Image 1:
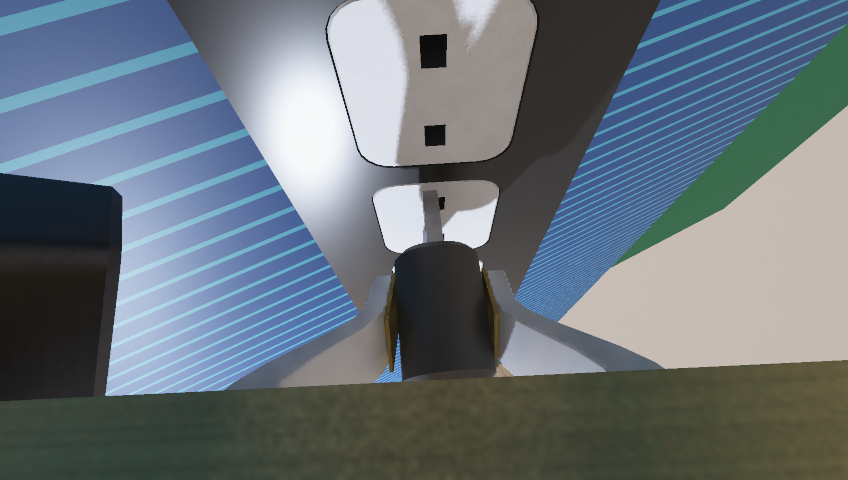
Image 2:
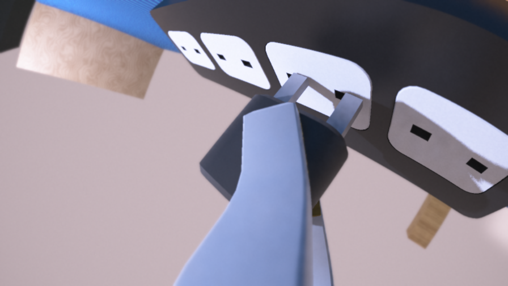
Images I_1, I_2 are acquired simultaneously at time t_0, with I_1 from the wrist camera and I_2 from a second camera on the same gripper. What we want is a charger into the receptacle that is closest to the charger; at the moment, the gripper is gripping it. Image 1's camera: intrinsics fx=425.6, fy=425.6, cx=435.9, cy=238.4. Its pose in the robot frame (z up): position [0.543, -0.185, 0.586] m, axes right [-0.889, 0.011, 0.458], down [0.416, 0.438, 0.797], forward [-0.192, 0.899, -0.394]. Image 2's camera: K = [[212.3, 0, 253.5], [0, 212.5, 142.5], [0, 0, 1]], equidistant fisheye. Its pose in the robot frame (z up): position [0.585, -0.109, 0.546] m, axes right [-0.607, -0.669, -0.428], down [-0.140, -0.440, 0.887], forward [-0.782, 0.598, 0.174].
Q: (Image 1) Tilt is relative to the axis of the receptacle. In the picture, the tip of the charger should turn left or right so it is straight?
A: right

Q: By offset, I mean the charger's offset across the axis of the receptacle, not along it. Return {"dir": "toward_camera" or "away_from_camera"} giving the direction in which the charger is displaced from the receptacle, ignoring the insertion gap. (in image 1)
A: {"dir": "toward_camera"}

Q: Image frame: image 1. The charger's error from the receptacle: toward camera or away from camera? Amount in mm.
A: Toward camera, 5 mm.

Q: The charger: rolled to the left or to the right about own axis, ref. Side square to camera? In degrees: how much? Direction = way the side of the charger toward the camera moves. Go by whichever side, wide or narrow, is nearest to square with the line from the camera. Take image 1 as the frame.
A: Right, 3°

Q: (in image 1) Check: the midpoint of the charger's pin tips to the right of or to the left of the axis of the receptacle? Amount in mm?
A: Left, 2 mm

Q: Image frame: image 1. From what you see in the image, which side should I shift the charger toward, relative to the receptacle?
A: The right

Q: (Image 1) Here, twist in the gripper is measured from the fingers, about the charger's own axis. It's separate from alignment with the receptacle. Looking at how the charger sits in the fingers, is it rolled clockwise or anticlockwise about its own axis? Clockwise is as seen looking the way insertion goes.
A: Clockwise
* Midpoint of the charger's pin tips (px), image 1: (429, 215)
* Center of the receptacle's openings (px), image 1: (436, 222)
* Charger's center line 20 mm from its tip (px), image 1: (436, 279)
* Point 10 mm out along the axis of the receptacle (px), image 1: (439, 252)
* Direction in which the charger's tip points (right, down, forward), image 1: [-0.10, -0.89, 0.44]
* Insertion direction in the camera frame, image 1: [-0.07, -0.90, 0.44]
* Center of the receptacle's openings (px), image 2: (317, 86)
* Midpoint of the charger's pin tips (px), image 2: (327, 87)
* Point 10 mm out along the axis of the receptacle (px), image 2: (302, 105)
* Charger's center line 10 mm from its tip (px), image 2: (312, 107)
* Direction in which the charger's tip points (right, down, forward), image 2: [0.62, -0.78, 0.12]
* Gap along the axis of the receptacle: 0 mm
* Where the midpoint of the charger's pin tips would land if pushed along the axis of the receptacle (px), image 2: (327, 86)
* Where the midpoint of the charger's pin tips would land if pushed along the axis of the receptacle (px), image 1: (429, 215)

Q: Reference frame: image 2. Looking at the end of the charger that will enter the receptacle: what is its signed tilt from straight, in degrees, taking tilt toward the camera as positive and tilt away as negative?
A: 2°

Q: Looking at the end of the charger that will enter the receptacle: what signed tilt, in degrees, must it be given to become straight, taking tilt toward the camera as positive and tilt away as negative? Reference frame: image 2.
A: -2°
